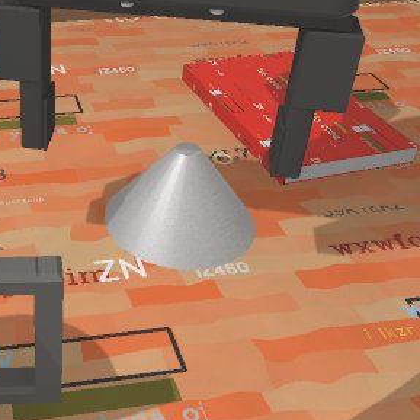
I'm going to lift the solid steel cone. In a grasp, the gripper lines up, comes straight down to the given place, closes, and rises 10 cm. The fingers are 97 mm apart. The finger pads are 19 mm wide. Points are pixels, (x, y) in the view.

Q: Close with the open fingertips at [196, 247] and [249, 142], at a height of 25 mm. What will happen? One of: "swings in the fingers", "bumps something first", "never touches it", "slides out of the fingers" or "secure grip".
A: slides out of the fingers
